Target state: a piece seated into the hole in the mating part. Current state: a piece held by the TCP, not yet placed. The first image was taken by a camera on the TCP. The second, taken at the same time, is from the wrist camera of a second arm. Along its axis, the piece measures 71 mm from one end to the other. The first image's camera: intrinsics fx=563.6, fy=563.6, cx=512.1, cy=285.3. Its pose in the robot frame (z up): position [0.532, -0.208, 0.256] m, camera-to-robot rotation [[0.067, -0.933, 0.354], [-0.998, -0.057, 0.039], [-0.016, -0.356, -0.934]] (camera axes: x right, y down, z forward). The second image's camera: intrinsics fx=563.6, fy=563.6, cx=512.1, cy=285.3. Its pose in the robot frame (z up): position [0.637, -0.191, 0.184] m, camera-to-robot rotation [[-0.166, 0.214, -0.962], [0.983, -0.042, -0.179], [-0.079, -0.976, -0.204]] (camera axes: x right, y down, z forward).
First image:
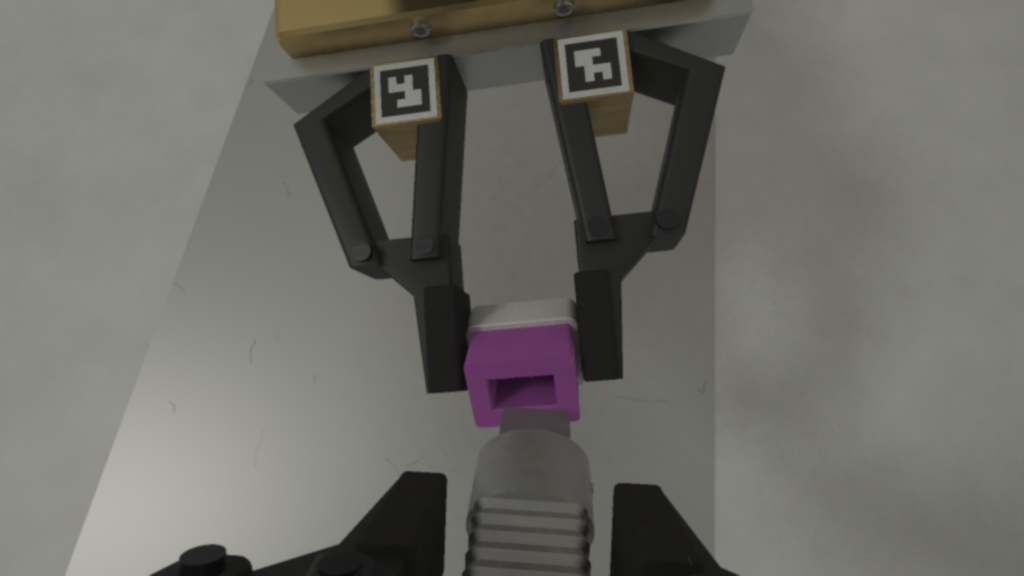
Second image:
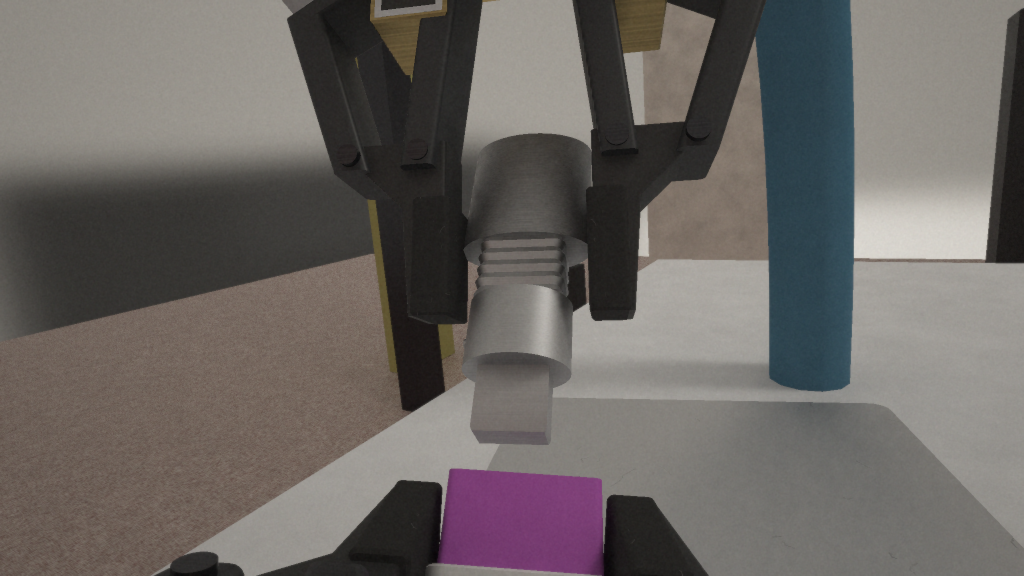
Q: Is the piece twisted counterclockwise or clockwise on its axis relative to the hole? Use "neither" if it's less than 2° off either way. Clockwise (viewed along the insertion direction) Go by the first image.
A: clockwise

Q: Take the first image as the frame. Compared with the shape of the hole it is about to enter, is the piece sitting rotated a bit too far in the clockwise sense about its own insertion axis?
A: Yes

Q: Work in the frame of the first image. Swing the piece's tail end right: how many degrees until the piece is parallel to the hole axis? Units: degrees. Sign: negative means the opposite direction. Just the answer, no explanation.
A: 1

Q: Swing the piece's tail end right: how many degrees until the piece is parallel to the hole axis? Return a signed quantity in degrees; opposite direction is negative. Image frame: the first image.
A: 1

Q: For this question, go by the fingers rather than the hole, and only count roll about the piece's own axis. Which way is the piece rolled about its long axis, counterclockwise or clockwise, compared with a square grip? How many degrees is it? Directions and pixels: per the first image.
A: 0°

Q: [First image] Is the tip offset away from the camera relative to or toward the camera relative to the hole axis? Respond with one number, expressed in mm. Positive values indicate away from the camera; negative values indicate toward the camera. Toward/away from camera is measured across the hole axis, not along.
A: 0.4

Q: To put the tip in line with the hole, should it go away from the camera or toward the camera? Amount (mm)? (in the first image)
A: toward, 0.4 mm

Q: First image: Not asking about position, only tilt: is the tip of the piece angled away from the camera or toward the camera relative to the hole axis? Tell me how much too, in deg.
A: away, 1°
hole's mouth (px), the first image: (522, 393)
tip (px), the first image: (535, 421)
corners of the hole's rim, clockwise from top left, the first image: (487, 380), (553, 375), (557, 405), (493, 410)
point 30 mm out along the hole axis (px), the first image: (515, 501)
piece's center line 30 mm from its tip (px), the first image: (528, 545)
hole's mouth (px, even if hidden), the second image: (524, 488)
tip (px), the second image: (510, 437)
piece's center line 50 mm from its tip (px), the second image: (528, 220)
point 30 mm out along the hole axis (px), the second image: (533, 331)
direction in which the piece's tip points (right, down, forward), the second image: [-0.08, 0.83, -0.55]
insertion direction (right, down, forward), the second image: [-0.07, 0.82, -0.57]
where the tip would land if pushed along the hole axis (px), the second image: (507, 488)
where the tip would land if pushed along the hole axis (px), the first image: (536, 395)
